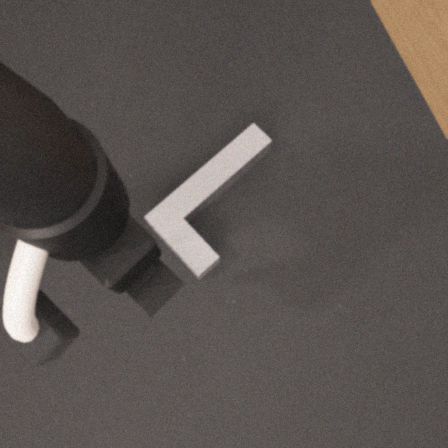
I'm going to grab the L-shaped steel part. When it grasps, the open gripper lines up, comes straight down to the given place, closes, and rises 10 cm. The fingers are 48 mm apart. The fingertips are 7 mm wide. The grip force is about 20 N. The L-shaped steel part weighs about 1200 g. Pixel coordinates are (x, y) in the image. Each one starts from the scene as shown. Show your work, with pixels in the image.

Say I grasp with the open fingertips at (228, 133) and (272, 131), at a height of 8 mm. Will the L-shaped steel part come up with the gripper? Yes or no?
Way in: clear.
The fingers overlap it by 20 mm from their tips.
They meet a corner or a slope.
That's too steep for friction to hold.
Answer: No

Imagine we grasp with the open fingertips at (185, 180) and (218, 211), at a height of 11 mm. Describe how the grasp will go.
Way in: clear.
The fingers overlap it by 18 mm from their tips.
Width at the pads: 27 mm
Once gripped, the pads press on it head-on.
Weight: about 1200 g
Center of mass: (205, 199), 9 mm horizontally from the middle of where it's gripped
The pads can hold that.
Answer: It's held firmly, and lifts cleanly.

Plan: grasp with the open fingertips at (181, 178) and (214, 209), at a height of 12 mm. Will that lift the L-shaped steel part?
Way in: clear.
The fingers overlap it by 17 mm from their tips.
Width at the pads: 27 mm
Once gripped, the pads press on it head-on.
Weight: about 1200 g
Center of mass: (205, 199), 10 mm horizontally from the middle of where it's gripped
The pads can hold that.
Answer: Yes.
